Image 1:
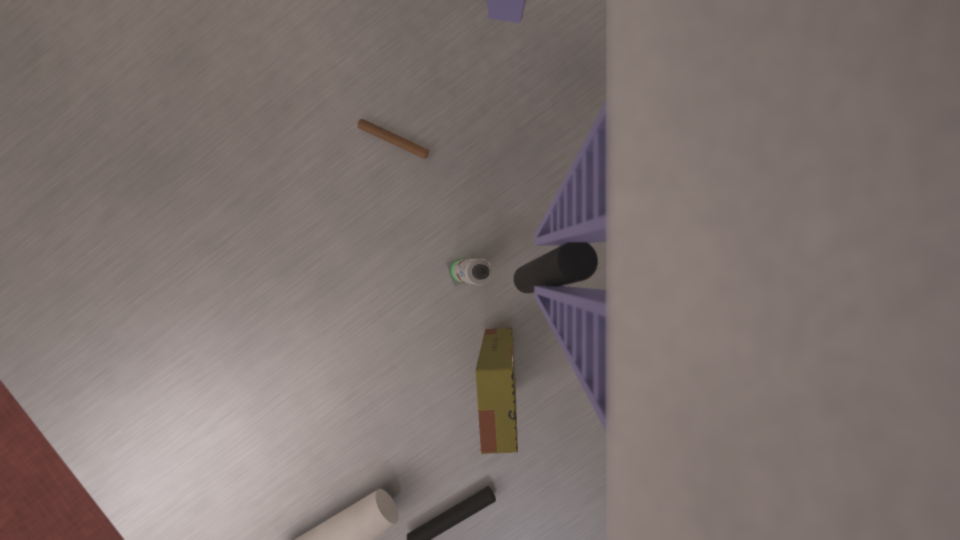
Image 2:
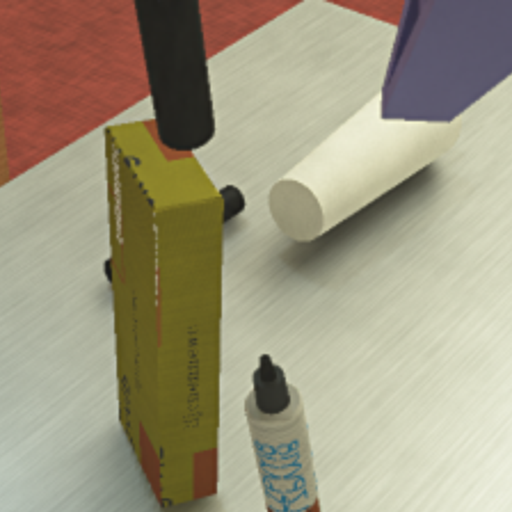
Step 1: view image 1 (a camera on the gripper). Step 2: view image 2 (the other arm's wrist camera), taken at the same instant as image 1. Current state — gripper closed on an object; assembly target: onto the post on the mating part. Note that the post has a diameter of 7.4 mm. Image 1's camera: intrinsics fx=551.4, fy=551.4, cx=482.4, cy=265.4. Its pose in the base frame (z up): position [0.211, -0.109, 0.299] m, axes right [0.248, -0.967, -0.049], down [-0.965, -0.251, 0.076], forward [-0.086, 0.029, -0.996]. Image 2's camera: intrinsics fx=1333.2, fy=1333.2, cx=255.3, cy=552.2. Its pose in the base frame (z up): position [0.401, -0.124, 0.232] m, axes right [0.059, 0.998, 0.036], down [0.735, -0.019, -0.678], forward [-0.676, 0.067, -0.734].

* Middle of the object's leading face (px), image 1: (527, 279)
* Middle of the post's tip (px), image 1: (484, 272)
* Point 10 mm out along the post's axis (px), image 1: (488, 272)
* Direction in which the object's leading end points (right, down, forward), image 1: [-0.12, 0.10, 0.99]
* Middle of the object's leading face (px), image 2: (186, 131)
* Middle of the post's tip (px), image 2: (264, 358)
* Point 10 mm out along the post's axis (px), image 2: (258, 323)
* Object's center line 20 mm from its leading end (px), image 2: (171, 33)
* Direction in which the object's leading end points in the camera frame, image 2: [0.08, 0.50, 0.86]
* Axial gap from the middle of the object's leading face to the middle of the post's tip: 57.1 mm
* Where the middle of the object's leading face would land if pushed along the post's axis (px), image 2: (237, 361)
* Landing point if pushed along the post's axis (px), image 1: (496, 276)
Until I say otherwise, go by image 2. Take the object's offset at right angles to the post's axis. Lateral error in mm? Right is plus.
-5.7 mm
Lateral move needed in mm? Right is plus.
5.7 mm
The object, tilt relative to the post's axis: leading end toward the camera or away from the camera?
Away
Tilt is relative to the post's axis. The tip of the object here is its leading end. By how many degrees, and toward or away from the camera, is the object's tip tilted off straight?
5.4 degrees, away from the camera.
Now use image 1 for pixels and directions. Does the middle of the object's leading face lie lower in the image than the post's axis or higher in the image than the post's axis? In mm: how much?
Lower, 1.7 mm
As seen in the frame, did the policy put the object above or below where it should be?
Below
